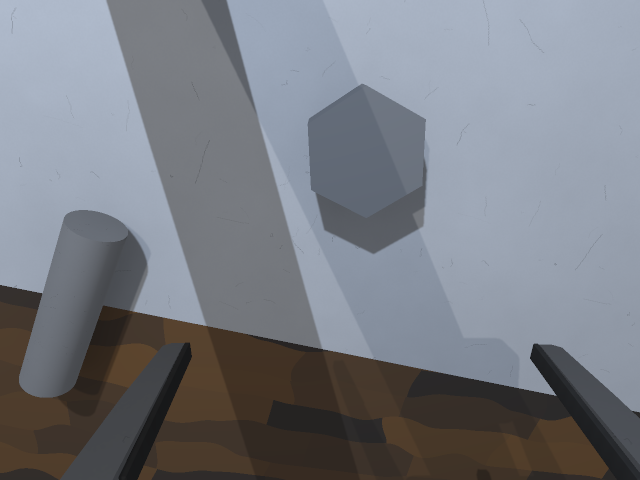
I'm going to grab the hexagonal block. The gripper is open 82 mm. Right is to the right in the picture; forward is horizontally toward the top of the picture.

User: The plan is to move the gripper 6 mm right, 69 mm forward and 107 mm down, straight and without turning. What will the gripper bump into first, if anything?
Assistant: Nothing

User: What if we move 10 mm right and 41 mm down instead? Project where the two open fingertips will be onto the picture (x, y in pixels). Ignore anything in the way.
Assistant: [256, 272] and [504, 273]

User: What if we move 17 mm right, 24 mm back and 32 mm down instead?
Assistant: [277, 348] and [521, 349]
